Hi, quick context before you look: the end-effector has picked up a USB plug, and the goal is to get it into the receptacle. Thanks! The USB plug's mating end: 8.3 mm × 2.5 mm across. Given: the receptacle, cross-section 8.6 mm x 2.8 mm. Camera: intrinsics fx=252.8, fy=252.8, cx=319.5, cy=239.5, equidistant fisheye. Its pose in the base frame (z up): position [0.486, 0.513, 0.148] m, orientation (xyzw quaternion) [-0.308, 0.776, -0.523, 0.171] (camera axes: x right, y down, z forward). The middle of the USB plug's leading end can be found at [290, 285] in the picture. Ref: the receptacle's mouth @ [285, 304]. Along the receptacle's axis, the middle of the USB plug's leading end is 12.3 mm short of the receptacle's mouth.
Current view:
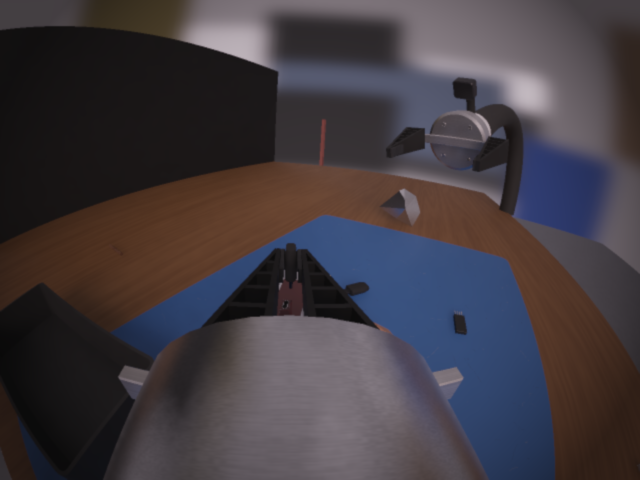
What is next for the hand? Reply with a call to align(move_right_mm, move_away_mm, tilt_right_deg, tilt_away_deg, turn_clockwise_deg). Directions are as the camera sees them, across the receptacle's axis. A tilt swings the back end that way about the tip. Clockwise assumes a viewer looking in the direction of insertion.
align(-3.7, -4.7, 0, 0, 11)
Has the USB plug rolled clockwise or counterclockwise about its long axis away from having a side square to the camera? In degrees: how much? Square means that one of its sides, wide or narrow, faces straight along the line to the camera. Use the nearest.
Unclear from this view: probably between 22° clockwise and 10° counterclockwise. A closer look or another angle would help.
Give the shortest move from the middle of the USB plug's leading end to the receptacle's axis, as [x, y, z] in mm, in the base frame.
[-1.1, 5.9, 0.0]
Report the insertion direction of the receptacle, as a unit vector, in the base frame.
[0.00, 0.00, -1.00]
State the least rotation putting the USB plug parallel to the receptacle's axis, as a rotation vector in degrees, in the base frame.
[0, 0, 0]
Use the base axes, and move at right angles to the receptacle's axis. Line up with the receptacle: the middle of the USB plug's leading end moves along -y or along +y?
+y
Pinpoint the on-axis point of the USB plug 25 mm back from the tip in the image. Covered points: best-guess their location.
[290, 251]
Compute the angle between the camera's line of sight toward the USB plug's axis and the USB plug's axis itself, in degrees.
56°
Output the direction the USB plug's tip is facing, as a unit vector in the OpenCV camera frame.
[-0.06, 0.92, 0.39]
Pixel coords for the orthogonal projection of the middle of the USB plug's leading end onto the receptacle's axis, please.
[285, 289]
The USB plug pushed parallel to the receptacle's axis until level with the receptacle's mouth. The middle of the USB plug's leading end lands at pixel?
[290, 300]
